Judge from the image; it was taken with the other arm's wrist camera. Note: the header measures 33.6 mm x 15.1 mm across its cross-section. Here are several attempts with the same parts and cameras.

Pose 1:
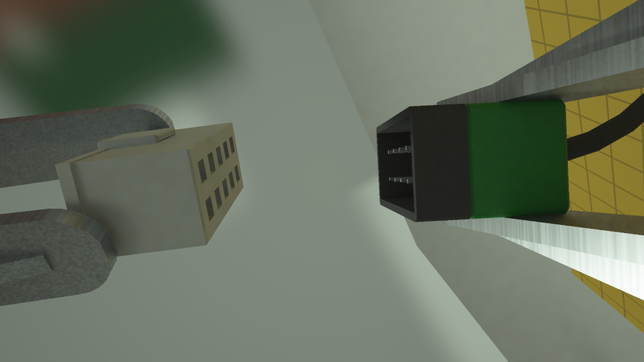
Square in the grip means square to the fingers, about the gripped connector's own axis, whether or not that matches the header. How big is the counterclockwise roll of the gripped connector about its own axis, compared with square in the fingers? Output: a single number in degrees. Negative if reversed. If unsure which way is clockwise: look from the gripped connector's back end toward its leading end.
18
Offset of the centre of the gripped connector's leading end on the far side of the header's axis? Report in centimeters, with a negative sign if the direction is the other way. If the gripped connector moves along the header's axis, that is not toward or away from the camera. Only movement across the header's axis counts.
-0.56
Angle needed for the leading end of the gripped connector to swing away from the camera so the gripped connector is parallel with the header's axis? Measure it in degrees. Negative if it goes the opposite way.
2
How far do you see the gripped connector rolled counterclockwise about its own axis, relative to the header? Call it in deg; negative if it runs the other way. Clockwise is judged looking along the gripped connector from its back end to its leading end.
-12
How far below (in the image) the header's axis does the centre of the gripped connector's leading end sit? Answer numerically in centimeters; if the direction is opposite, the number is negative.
-0.03

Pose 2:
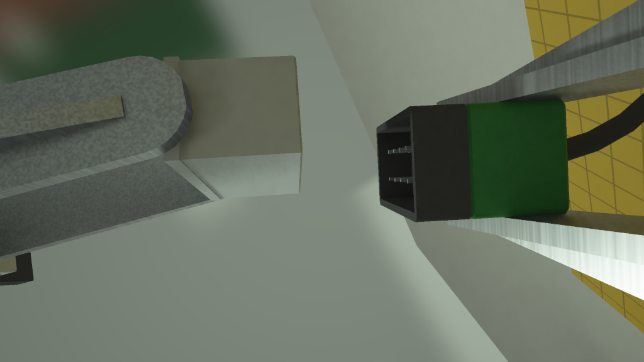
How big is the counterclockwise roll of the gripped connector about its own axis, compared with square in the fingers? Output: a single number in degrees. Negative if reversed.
0
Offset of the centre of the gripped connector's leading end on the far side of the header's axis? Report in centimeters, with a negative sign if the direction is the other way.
-0.64
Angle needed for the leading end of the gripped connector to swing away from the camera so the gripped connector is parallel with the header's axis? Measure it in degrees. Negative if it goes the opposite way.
-3
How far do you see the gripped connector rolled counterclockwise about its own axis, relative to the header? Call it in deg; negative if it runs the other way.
13
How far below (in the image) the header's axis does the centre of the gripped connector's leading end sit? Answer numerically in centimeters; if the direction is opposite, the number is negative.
-0.61

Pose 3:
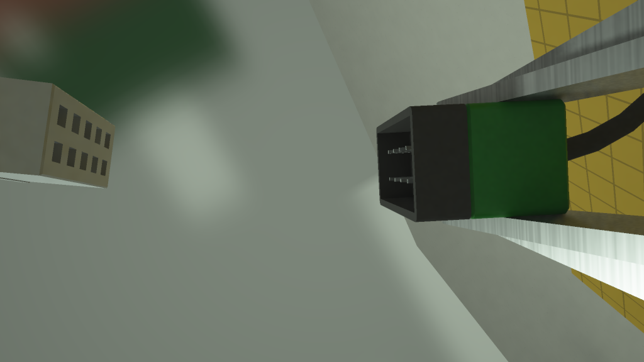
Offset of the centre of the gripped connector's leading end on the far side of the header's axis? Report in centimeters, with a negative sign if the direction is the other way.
0.07
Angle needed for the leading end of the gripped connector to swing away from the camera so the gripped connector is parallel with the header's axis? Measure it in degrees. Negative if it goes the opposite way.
-7
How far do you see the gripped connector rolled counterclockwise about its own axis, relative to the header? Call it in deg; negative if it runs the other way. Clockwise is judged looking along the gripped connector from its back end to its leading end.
6
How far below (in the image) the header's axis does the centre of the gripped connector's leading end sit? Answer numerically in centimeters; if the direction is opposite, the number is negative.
-0.68

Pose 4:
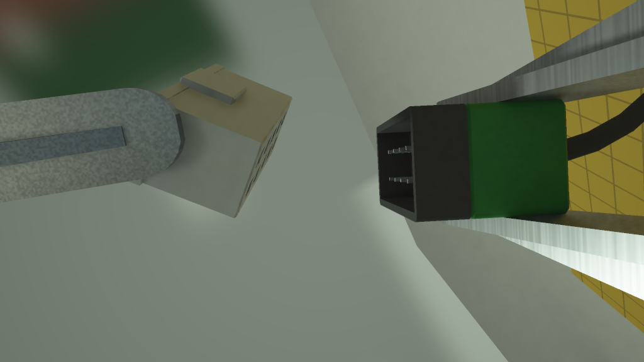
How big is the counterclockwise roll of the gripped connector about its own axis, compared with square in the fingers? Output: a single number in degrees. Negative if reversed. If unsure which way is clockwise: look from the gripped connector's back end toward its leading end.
-14
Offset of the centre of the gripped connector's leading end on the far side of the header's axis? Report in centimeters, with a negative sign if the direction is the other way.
0.21
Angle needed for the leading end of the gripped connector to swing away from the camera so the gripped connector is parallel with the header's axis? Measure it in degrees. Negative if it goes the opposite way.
-2
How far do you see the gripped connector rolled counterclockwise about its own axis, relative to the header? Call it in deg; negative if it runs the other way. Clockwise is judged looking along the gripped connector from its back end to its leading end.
-23
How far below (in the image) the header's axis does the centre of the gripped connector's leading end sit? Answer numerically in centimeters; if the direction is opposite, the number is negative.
-0.43

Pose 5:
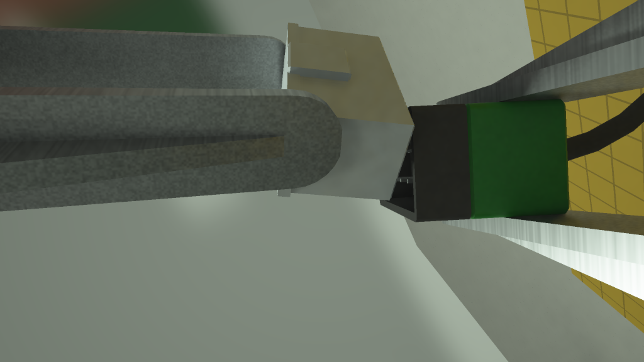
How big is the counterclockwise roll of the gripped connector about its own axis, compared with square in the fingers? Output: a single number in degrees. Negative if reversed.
-12
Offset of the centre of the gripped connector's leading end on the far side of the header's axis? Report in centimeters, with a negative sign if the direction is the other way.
-0.42
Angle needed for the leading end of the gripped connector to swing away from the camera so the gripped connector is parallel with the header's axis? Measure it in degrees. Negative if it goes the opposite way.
-6
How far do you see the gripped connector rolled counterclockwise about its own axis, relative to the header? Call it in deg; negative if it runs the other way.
-38
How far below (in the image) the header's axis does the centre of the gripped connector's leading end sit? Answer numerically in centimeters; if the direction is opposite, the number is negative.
-1.03

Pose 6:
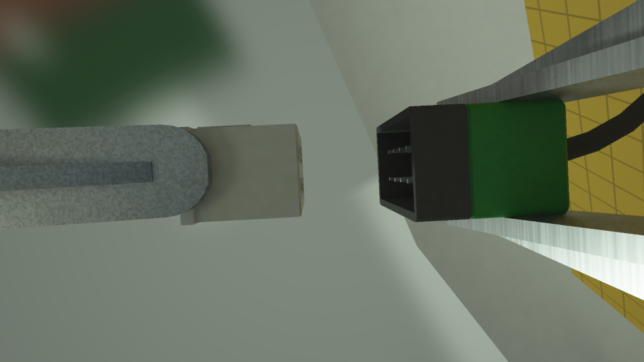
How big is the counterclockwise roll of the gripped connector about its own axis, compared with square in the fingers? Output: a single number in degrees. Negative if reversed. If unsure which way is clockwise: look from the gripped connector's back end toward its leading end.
0
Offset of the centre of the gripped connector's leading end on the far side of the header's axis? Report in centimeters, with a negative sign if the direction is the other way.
0.00
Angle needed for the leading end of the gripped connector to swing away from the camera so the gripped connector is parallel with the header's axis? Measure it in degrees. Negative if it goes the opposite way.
0
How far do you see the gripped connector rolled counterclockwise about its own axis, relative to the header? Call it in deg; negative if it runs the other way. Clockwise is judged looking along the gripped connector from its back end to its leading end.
0
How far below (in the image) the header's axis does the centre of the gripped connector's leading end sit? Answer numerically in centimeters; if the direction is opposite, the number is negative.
0.00

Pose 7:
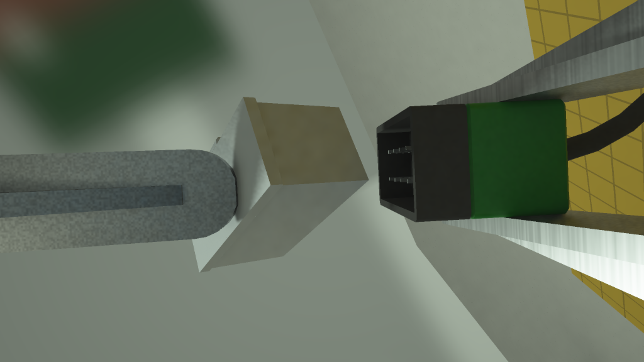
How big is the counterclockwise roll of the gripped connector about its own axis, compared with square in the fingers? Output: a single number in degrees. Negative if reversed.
30
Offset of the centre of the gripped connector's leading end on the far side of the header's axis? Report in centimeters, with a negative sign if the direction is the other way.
0.05
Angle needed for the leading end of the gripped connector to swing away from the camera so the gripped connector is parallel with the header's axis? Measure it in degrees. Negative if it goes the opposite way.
-33
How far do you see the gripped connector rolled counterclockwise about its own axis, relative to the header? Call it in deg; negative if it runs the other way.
29
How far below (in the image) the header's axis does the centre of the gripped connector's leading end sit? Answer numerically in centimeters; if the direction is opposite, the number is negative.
0.38

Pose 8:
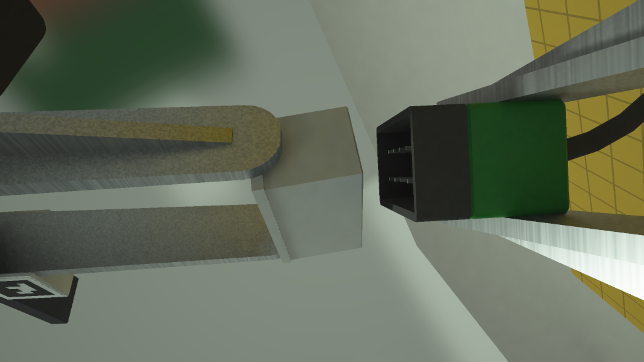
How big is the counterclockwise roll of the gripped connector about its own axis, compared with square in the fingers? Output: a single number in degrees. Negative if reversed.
0
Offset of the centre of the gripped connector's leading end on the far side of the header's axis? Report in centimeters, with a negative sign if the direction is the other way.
0.53
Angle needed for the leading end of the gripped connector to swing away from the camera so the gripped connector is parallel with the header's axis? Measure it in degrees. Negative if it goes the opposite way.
0
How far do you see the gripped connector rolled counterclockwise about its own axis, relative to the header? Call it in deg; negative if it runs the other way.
32
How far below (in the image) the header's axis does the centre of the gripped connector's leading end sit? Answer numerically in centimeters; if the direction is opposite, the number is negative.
0.35
